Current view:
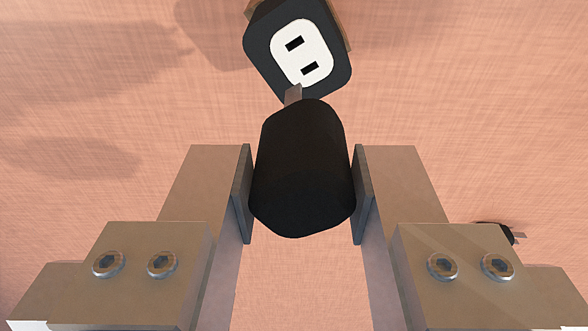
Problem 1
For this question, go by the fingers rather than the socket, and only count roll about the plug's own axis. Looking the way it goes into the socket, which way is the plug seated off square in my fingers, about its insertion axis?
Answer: Counterclockwise
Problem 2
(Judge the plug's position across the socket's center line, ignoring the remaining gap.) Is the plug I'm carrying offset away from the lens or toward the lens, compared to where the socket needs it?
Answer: It's offset away from the lens.
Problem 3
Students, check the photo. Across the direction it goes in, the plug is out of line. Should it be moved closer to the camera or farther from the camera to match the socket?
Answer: Closer
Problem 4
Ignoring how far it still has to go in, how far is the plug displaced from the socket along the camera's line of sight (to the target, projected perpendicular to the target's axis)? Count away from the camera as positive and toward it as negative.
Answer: +5.2 mm
